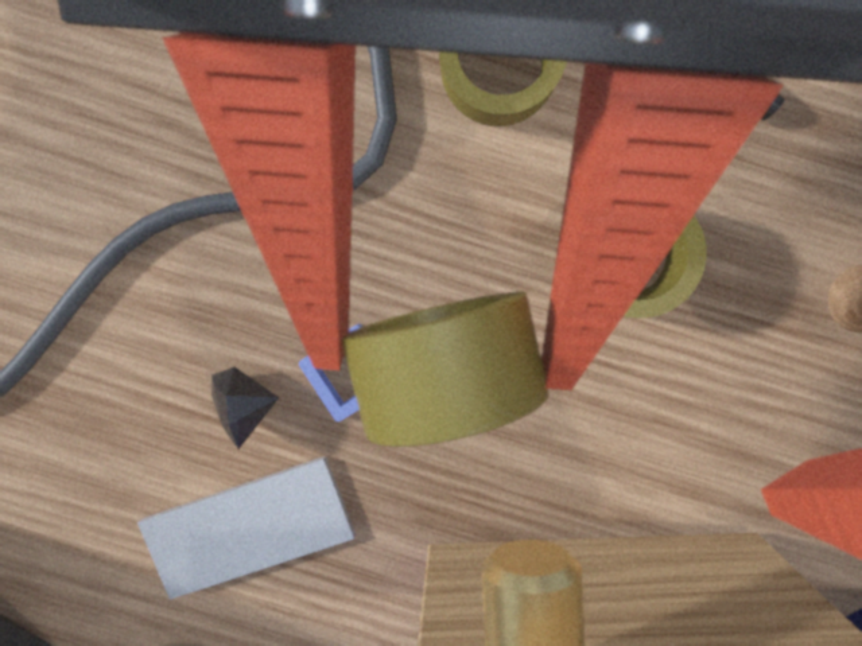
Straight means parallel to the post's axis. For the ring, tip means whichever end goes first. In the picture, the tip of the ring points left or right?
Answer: right
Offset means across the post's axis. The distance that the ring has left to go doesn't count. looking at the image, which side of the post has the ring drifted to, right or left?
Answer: left
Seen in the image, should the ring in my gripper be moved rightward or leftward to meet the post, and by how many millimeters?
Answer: Rightward, 11.9 mm
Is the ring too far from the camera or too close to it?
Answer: Too close to the camera, by 4.3 mm.
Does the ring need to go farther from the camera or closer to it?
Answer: Farther from the camera, by 4.3 mm.
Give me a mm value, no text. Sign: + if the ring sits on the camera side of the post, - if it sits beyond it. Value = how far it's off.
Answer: 4.3
